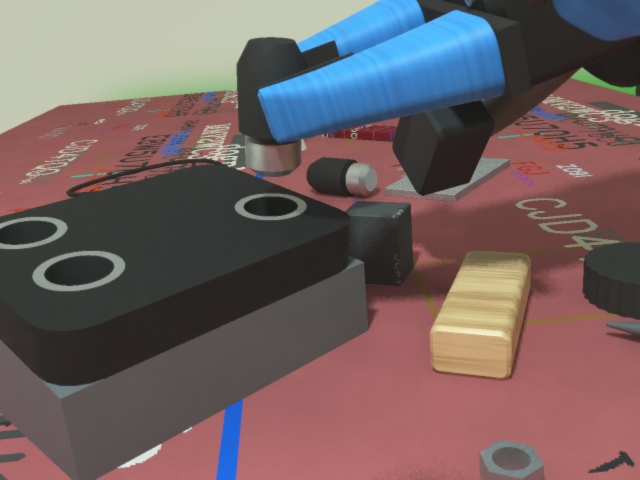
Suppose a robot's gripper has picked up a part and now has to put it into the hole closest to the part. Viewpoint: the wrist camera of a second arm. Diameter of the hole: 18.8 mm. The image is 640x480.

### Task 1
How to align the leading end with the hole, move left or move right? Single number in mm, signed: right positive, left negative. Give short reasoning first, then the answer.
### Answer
Leading end at (273, 170), hole at (270, 206)
Gap along the axis ≈ 15.0 mm
Pushed straight in, it lands at (274, 212)
Its miss has a component of 3.3 px right
Scale that way ≈ 2.94 px/mm
Offset = 3.3 / 2.94 = 1.1 mm
=> -1.1
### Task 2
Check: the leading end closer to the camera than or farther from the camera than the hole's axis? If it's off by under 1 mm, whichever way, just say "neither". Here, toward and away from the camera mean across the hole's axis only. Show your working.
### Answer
Leading end at (273, 170), hole at (270, 206)
Gap along the axis ≈ 15.0 mm
Pushed straight in, it lands at (274, 212)
Its miss has a component of 6.7 px closer to the camera
Scale that way ≈ 1.11 px/mm
Offset = 6.7 / 1.11 = 6.0 mm
=> Closer
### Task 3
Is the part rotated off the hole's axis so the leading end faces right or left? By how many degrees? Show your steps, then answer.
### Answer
Leading end at (273, 170)
30 mm back along its center line: (272, 78)
If it were straight, that would be at (272, 78)
The difference has a component of 0.0 px left
At about 3.23 px/mm, that's 0.0 / 3.23 = 0.0 mm
Its back end leans asin(0.0 / 30) = 0° that way
=> 0 degrees
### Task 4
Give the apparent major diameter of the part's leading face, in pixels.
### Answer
39 px
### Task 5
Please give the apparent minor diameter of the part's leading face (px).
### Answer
13 px
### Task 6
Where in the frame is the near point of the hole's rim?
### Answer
(270, 216)
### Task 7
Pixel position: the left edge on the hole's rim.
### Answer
(243, 206)
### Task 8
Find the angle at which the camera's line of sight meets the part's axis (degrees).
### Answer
71 degrees
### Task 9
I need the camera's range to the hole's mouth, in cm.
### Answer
24.3 cm
